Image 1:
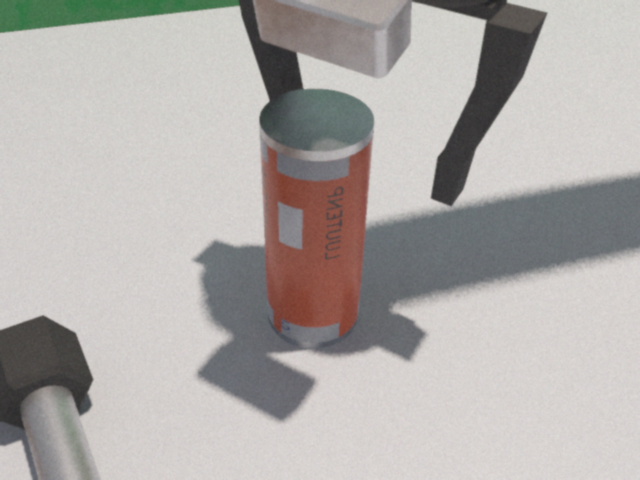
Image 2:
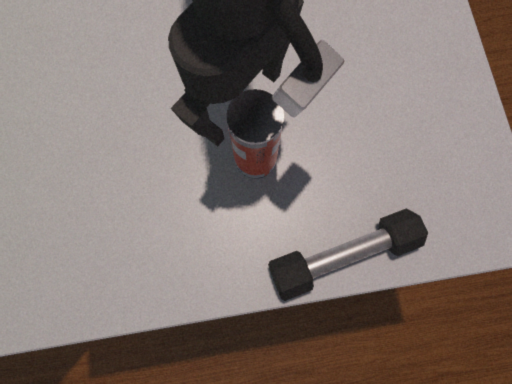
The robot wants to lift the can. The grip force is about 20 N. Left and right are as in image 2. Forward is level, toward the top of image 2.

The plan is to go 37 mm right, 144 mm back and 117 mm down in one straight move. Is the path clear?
No.
